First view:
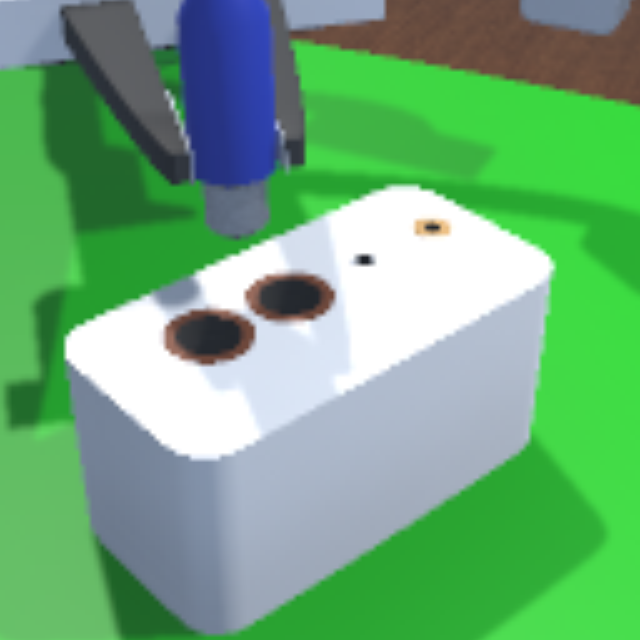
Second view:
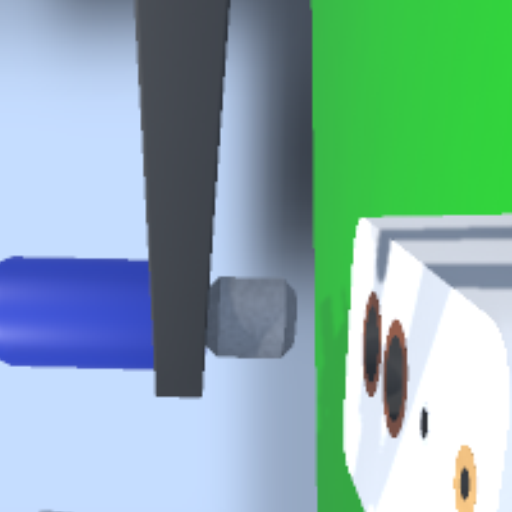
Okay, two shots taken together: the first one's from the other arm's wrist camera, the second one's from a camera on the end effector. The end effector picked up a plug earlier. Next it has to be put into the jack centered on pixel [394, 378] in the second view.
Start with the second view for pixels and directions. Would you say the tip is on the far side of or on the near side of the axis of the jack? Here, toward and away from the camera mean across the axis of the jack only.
Far side
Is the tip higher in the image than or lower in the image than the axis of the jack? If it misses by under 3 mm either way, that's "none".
Higher
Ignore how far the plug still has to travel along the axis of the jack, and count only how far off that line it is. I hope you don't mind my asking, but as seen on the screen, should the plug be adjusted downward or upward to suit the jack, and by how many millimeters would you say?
Downward, 10 mm
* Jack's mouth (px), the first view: (289, 296)
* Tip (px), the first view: (238, 227)
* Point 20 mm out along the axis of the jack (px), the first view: (288, 212)
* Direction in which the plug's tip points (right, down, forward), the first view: [0.06, 0.84, 0.54]
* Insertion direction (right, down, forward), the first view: [0.03, 0.82, 0.57]
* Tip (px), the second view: (293, 319)
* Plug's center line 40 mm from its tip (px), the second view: (45, 312)
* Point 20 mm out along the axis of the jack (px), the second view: (266, 380)
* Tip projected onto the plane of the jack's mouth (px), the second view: (390, 317)
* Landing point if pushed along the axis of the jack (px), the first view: (240, 291)
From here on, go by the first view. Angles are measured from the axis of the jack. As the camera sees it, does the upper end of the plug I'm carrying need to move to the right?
Yes
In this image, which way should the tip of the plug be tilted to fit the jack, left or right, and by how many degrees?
Left, 2 degrees
